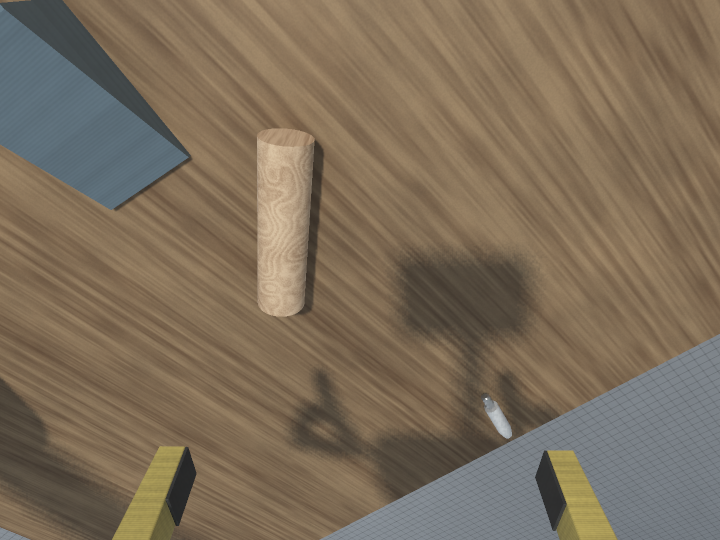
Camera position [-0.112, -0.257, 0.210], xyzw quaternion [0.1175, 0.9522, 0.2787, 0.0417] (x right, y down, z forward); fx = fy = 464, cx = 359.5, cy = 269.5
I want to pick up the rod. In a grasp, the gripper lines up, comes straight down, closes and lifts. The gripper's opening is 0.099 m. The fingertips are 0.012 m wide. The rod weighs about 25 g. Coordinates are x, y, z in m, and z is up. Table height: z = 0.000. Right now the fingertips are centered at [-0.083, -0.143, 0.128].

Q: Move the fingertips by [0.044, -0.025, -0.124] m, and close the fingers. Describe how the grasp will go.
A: It's held firmly, and lifts cleanly.

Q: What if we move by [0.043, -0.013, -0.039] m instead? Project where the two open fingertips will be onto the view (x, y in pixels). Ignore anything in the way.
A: [103, 358] and [379, 360]

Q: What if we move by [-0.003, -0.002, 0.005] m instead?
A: [194, 471] and [556, 475]
